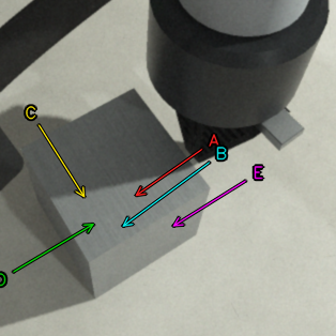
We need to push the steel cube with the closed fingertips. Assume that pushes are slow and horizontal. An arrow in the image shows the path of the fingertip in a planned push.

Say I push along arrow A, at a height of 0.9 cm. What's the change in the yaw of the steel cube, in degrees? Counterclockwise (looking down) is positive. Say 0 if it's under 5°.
0
